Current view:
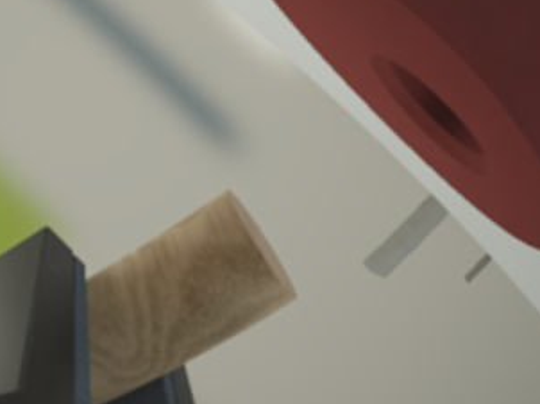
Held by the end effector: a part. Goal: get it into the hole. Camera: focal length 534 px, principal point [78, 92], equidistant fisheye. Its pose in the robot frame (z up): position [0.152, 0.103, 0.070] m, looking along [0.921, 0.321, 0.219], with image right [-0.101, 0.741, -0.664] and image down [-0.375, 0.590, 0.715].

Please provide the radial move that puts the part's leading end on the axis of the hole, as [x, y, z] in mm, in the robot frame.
[-3.9, 0.9, 0.0]
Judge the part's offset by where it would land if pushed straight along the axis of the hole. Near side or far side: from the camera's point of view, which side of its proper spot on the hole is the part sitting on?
Far side
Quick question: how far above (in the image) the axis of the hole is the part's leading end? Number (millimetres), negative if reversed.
+4
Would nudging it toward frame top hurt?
Yes
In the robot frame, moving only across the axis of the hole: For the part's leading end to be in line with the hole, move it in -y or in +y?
+y
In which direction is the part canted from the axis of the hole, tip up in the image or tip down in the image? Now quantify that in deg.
Down, 9.0°
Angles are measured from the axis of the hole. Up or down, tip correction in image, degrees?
Up 9.0°
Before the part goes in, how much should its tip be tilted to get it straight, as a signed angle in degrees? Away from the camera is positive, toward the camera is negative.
-4.9°
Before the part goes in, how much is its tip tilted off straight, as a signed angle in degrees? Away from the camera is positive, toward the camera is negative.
+4.9°
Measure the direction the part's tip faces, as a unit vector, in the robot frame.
[-0.06, 0.17, -0.98]
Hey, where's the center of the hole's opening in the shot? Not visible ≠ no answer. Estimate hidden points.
[430, 116]
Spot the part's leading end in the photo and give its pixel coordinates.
[263, 243]
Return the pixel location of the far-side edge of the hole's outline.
[420, 124]
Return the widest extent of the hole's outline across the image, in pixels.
139 px
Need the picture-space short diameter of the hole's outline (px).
29 px
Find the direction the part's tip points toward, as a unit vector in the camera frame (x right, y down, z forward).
[0.78, -0.58, -0.21]
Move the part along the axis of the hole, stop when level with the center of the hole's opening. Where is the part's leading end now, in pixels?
[406, 97]
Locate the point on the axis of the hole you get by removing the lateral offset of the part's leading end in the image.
[280, 267]
